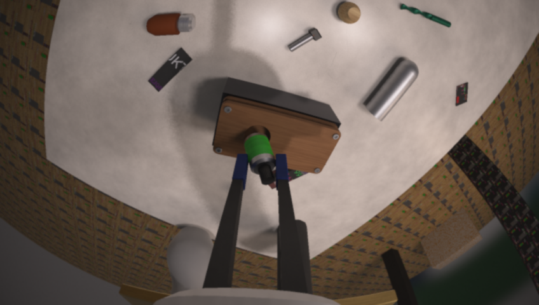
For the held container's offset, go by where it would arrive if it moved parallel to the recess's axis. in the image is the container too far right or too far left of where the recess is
too far left
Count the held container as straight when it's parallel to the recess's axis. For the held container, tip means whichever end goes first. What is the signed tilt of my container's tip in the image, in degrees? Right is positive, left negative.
-13°
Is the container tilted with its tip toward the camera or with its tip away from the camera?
It's tilted 13° with its tip toward the camera.
